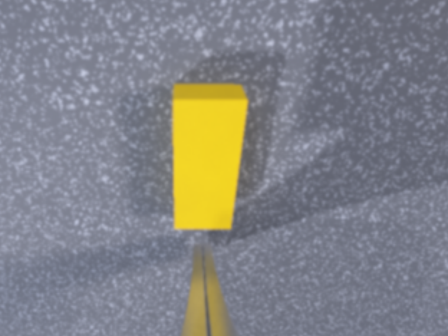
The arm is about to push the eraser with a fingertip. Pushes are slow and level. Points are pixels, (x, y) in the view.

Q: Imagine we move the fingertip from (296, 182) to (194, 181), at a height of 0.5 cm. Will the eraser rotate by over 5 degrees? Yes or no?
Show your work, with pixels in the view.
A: In the view, it goes mostly left.
The center of mass is at (204, 162).
The push's line passes below the center of mass.
Pushing left, below the center of mass, turns it clockwise.
Answer: Yes
